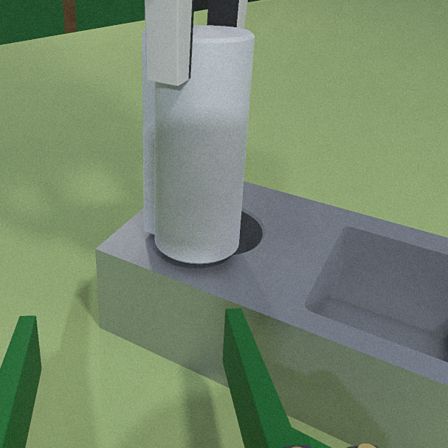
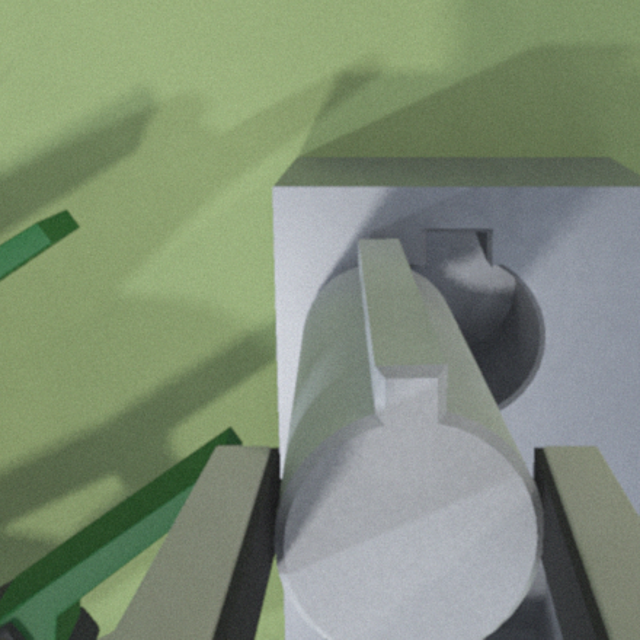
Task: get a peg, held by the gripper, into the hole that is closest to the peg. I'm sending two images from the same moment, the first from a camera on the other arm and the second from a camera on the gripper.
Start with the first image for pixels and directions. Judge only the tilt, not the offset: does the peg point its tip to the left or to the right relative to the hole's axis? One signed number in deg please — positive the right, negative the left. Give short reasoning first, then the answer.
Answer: Tip at (196,242)
50 mm back along its center line: (201,118)
If it were straight, that would be at (204,123)
The difference has a component of 3.9 px to the left
At about 2.9 px/mm, that's 3.9 / 2.9 = 1.3 mm
Its back end leans asin(1.3 / 50) = 1° that way, so its tip points to the right
Answer: +1
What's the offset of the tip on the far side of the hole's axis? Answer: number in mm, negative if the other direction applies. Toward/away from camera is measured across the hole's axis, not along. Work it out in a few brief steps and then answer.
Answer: The first image: tip at (196,242), hole at (217,226)
The second image: tip at (378,336), hole at (455,339)
Let g be the gap along the axis, d the offset away from the first image's camera, and s the offset to the right in the first image
s ≈ -7.9 mm
In the first image it looks -7.0 mm out along the axis: 0.83 g + 0.55 d + 0.01 s = -7.0
In the second image it looks -16.2 mm across the axis (right is positive): 0.98 d + 0.22 s = -16.2
Solving: g = 1.4 mm, d = -14.8 mm
Answer: -14.8
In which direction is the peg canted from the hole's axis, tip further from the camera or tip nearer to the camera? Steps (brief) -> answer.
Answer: Tip at (196,242)
50 mm back along its center line: (201,118)
If it were straight, that would be at (204,123)
The difference has a component of 5.1 px further from the camera
At about 1.11 px/mm, that's 5.1 / 1.11 = 4.6 mm
Its back end leans asin(4.6 / 50) = 5° that way, so its tip points nearer to the camera
Answer: Nearer
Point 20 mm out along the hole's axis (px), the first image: (221,184)
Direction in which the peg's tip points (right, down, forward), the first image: [0.00, 0.91, 0.42]
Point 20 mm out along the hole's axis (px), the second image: (463,377)
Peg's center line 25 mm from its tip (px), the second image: (385,377)
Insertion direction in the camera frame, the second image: [0.00, -0.18, 0.98]
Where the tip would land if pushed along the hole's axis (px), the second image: (378,333)
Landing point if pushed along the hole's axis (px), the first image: (196,246)
